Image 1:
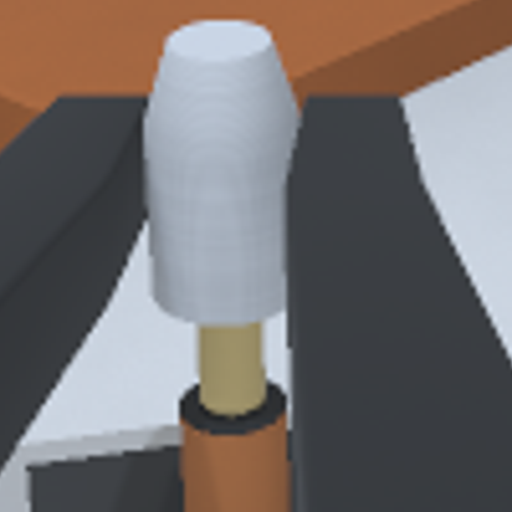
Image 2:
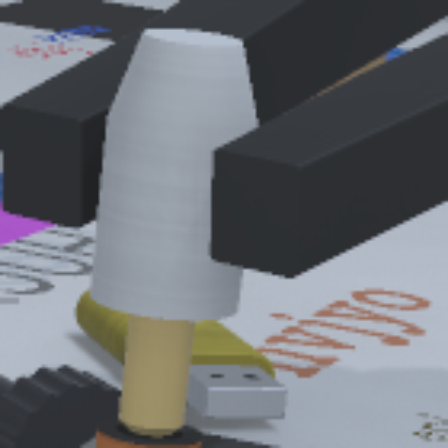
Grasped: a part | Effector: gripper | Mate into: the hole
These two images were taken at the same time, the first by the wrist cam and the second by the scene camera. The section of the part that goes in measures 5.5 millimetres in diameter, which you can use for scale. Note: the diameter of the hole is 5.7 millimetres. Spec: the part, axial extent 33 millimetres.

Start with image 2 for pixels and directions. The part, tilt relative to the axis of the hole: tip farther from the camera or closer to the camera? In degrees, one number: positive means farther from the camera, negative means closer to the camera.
0.1

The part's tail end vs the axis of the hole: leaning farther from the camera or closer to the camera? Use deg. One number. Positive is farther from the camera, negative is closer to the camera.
-0.1
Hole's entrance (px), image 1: [233, 404]
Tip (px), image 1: [232, 403]
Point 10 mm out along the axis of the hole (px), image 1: [229, 298]
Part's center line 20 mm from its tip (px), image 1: [224, 187]
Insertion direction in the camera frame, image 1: [0.00, 0.94, 0.34]
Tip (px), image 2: [150, 429]
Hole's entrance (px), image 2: [149, 431]
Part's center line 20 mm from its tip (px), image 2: [175, 194]
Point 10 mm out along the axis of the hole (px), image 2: [162, 315]
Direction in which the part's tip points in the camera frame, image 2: [-0.10, 0.93, 0.35]
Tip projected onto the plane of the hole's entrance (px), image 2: [149, 431]
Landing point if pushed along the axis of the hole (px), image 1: [232, 404]
